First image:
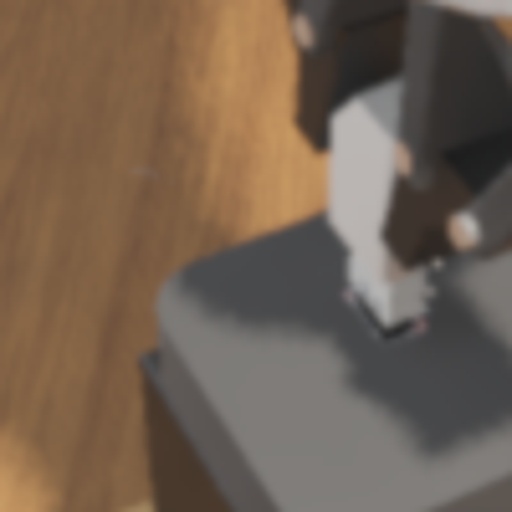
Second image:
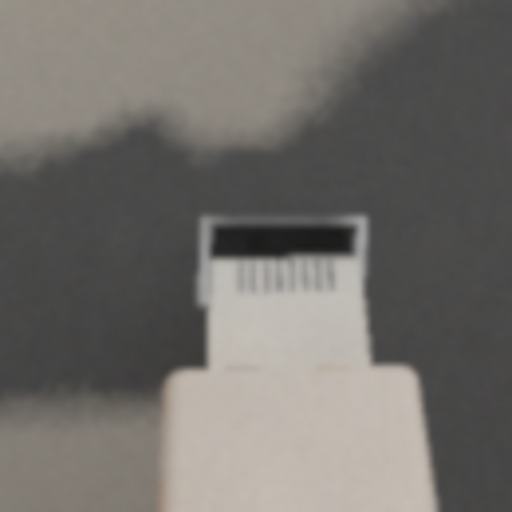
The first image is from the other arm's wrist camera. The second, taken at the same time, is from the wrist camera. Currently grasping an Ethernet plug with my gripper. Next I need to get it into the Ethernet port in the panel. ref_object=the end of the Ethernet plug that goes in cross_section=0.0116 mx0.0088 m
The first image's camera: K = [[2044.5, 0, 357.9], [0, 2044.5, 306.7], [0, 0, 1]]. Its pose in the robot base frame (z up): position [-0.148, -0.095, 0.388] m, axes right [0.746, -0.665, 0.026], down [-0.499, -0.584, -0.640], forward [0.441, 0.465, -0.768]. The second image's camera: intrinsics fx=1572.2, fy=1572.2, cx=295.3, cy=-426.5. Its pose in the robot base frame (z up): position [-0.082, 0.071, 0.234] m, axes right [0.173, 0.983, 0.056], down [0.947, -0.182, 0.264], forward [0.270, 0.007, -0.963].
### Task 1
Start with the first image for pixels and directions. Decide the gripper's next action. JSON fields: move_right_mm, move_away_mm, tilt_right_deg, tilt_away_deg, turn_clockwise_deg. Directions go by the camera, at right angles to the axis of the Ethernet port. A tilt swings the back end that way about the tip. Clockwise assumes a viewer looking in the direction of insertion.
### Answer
{"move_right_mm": 0.0, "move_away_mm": 0.0, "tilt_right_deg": -1, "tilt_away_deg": 1, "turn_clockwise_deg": 2}
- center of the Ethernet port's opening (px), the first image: (385, 310)
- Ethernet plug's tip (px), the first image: (385, 296)
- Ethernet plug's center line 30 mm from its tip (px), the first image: (394, 173)
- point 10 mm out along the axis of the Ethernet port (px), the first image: (387, 271)
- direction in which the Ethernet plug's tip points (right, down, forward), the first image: [-0.04, 0.63, 0.78]
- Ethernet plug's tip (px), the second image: (284, 292)
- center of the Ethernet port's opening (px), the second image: (282, 261)
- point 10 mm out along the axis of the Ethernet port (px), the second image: (288, 352)
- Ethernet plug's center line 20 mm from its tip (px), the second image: (293, 503)
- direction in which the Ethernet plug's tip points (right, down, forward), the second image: [-0.03, -0.26, 0.96]
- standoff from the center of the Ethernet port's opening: 3.6 mm
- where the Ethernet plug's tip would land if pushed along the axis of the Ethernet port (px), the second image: (282, 260)
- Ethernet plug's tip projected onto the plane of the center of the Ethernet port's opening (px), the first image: (385, 310)
